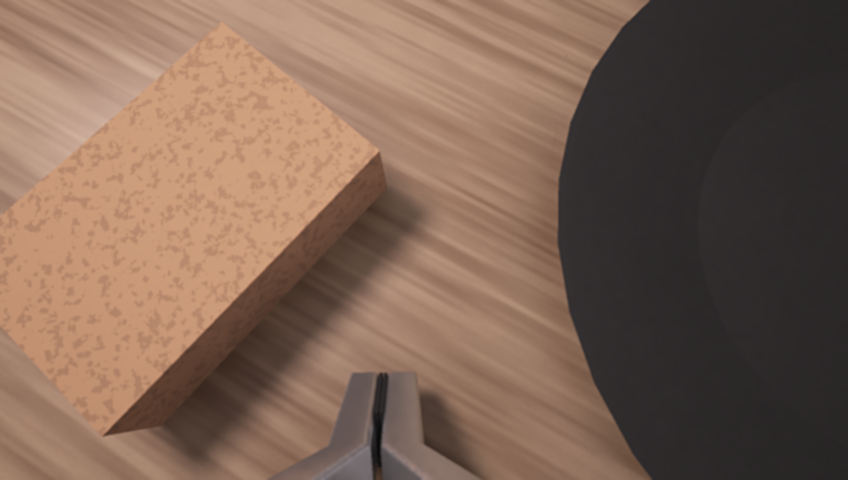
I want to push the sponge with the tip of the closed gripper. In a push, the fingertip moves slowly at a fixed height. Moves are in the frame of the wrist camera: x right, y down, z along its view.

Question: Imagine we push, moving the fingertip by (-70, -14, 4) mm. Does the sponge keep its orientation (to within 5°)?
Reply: No
